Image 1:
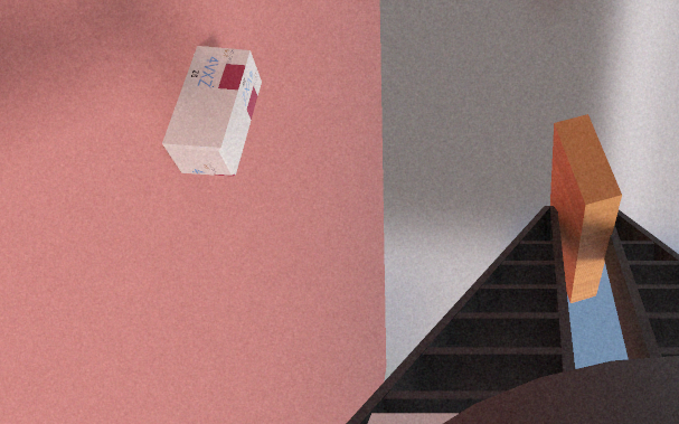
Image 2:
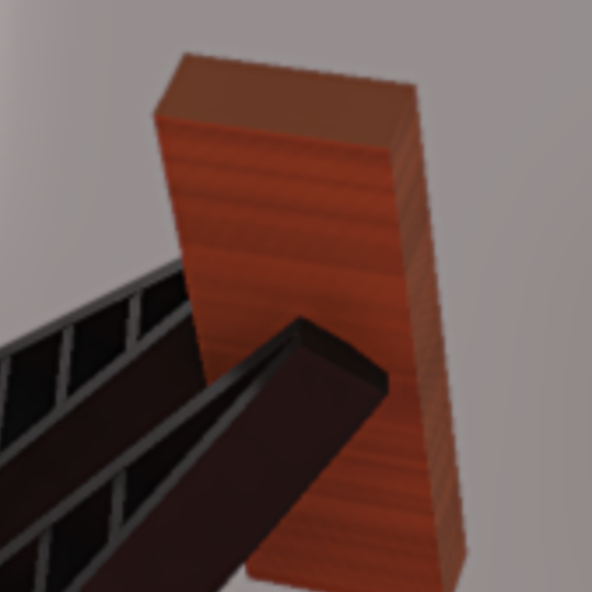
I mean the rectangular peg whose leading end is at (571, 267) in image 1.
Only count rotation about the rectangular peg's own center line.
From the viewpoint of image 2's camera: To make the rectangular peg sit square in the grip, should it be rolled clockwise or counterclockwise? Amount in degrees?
17 deg counterclockwise
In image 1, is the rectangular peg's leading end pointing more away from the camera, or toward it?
Away
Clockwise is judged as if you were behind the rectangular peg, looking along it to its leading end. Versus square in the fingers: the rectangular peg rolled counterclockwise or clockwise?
Counterclockwise
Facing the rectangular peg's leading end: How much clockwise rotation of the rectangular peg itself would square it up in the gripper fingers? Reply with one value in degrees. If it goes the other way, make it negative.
-17
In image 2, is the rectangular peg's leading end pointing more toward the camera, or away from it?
Toward
